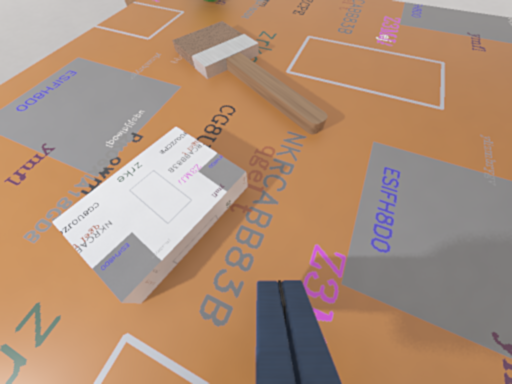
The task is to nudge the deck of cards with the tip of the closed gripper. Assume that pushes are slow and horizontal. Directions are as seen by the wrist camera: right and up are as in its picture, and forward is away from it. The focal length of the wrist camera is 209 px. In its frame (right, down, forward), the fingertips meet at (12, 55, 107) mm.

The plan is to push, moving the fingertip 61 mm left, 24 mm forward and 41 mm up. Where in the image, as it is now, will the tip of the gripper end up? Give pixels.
(178, 214)

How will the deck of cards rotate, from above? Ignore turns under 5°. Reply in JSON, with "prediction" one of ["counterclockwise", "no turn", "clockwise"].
{"prediction": "no turn"}
